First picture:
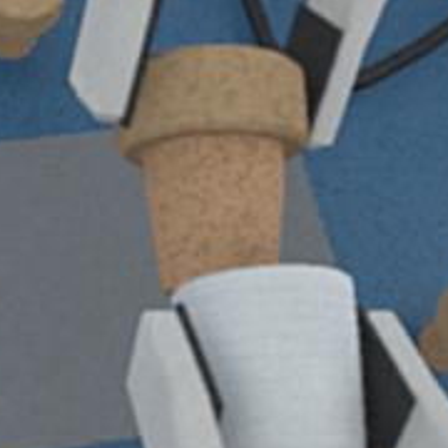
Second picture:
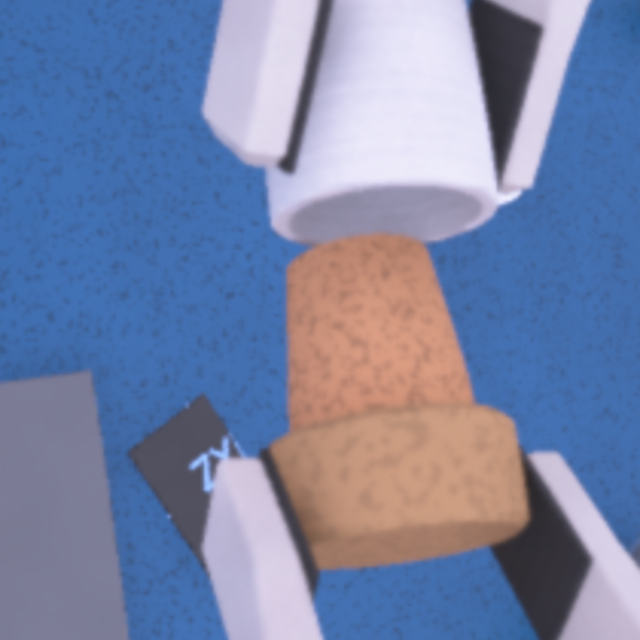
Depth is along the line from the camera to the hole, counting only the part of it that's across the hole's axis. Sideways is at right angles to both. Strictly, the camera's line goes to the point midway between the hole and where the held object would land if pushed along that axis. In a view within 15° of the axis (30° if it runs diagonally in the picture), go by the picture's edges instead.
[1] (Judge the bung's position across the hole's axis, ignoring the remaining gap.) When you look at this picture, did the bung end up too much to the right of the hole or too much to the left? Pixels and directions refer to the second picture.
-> left
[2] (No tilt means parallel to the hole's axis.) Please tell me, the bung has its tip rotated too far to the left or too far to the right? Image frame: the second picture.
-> Too far to the left.
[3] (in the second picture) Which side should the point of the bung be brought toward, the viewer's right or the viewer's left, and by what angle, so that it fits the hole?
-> The viewer's right, 5°
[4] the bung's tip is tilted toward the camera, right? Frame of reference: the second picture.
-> no
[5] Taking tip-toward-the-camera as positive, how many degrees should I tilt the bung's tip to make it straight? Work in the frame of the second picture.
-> 7 degrees
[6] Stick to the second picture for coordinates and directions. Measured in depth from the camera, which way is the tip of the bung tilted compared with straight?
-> Away from the camera
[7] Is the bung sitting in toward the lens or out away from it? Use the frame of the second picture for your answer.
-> out
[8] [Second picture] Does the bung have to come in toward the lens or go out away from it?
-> in
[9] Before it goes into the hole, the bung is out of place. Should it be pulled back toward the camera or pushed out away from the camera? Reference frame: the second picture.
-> Pulled back
